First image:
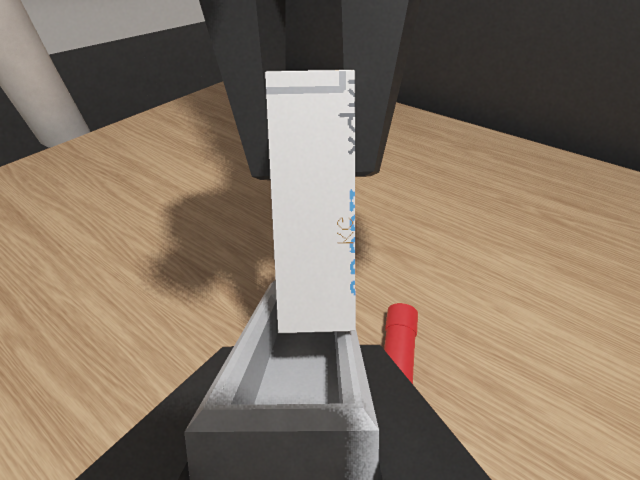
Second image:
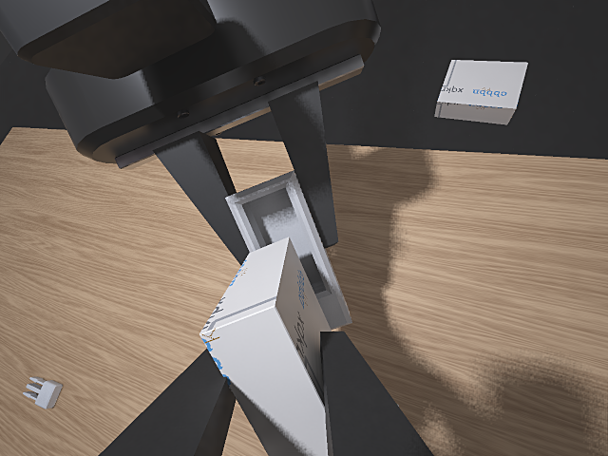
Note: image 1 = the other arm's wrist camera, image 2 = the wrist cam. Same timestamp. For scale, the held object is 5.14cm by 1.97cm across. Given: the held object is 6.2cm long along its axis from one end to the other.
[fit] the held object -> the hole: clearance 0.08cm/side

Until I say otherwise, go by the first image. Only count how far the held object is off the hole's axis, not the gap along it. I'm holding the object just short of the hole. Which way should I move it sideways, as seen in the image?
Left.
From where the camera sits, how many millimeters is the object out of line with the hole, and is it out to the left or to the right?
5.9 mm, to the right
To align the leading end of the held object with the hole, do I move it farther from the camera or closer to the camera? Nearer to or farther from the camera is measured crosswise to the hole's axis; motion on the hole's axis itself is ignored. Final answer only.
Closer
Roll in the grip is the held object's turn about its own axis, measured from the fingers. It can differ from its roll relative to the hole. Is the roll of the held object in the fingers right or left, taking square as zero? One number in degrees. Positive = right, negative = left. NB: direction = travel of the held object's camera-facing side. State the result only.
22
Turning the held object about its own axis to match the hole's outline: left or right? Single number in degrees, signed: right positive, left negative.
-2
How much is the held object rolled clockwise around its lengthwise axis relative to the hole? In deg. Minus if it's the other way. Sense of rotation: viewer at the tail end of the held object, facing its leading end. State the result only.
-2
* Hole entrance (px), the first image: (298, 329)
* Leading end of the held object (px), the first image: (316, 296)
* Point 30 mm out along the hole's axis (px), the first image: (294, 221)
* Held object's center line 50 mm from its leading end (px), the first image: (312, 145)
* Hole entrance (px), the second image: (285, 250)
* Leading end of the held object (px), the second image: (291, 293)
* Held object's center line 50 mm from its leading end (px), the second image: (284, 369)
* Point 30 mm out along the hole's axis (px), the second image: (279, 275)
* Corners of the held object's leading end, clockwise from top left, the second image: (249, 252), (289, 236), (331, 330), (294, 344)
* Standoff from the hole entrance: 2.0 mm
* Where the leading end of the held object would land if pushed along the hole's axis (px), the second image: (292, 291)
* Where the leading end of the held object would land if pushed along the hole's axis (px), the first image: (316, 302)
